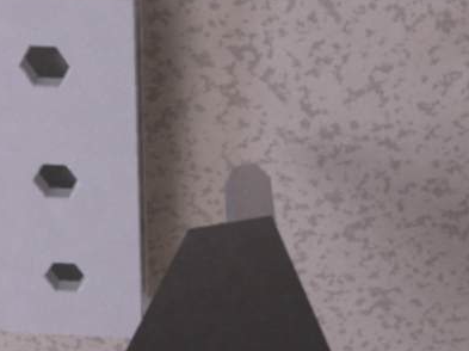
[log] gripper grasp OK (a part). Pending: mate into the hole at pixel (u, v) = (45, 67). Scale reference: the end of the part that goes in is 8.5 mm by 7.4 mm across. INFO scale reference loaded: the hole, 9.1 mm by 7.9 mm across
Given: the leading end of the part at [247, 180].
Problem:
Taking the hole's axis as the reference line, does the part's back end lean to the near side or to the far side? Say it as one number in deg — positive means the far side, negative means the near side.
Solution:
-2

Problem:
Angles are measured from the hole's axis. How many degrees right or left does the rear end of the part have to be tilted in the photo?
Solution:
3° left.

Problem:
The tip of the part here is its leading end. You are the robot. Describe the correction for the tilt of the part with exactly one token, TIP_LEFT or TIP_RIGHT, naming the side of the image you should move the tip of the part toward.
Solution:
TIP_RIGHT

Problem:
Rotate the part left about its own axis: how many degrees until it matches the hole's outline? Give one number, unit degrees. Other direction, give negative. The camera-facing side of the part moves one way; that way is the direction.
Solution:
-13

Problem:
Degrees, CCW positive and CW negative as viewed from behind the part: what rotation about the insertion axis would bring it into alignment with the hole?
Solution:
-13°

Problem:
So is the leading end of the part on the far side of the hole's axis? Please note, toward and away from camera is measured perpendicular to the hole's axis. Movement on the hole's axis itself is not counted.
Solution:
yes

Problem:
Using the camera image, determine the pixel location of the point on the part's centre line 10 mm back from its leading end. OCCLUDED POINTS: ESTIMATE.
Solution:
[249, 211]

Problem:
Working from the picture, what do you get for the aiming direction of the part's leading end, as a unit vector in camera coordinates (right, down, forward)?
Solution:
[0.00, -0.58, 0.81]

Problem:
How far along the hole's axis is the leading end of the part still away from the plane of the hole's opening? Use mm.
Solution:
8.3 mm

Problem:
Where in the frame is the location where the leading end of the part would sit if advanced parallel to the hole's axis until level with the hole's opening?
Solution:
[247, 156]

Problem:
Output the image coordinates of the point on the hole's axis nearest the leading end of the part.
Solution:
[35, 88]

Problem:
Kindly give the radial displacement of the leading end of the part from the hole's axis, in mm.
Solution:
41.2 mm
